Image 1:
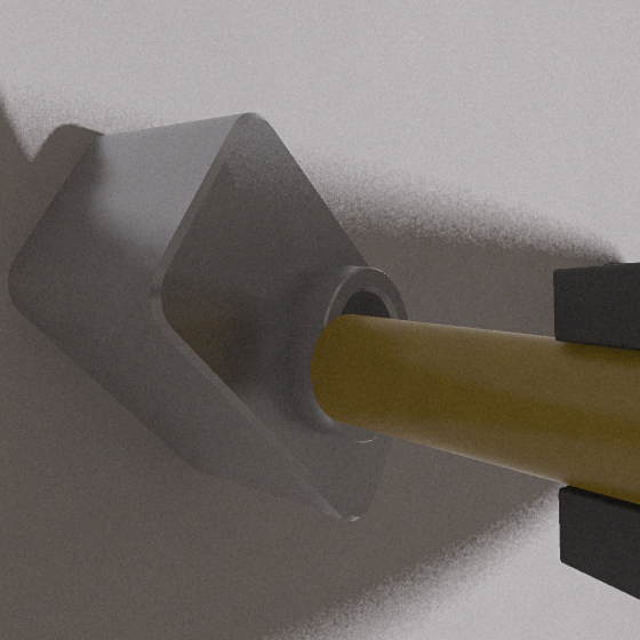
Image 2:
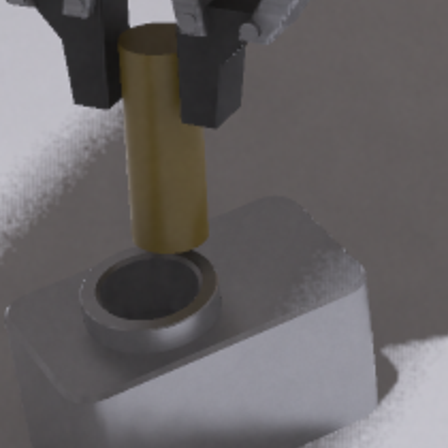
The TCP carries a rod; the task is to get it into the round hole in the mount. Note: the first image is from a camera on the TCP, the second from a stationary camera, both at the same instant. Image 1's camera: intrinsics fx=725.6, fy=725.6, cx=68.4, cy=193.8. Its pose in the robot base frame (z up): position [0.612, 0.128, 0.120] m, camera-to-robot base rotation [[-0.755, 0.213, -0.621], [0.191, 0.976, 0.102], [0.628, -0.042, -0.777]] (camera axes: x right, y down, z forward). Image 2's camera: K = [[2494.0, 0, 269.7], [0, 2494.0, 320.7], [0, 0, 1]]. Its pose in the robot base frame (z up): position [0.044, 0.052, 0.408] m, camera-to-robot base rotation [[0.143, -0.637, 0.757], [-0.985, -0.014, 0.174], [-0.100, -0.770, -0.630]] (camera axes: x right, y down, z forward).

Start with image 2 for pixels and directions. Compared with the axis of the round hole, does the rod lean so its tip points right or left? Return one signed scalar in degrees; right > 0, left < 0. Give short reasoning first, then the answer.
Tip at (170, 234)
50 mm back along its center line: (158, 42)
If it were straight, that would be at (142, 59)
The difference has a component of 18.7 px right
At about 4.4 px/mm, that's 18.7 / 4.4 = 4.2 mm
Its rear end leans asin(4.2 / 50) = 5° that way, so its tip points left
Answer: -5
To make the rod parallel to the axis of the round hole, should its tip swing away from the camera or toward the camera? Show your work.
If it were straight, the rod would be seen about 53° from end-on
It's seen about 62° from end-on
Its rear end leans 62 - 53 = 9° away from the camera, so its tip points toward the camera
Answer: away
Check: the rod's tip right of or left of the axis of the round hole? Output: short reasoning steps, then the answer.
Tip at (170, 234), round hole at (148, 285)
Gap along the axis ≈ 4.1 mm
Pushed straight in, it lands at (172, 248)
Its miss has a component of 29.5 px right
Scale that way ≈ 4.21 px/mm
Offset = 29.5 / 4.21 = 7.0 mm
Answer: right
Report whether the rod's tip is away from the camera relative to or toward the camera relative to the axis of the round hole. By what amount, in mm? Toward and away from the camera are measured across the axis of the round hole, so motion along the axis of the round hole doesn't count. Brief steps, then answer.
Image 2: tip at (170, 234), round hole at (148, 285)
Image 1: tip at (348, 368), round hole at (369, 353)
Let g be the gap along the axis, d the offset away from image 2's camera, and s the offset to the right in image 2
s ≈ 7.0 mm
In image 2 it looks 11.2 mm out along the axis: 0.79 g + 0.61 d = 11.2
In image 1 it looks -3.2 mm out along the axis: 0.88 g - 0.37 d - 0.31 s = -3.2
Solving: g = 4.2 mm, d = 12.9 mm
Answer: away, 12.9 mm
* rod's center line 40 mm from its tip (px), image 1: (612, 418)
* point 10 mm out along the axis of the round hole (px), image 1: (422, 360)
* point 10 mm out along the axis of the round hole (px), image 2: (143, 252)
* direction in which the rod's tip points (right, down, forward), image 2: [0.03, 0.86, 0.51]
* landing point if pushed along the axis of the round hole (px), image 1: (326, 364)
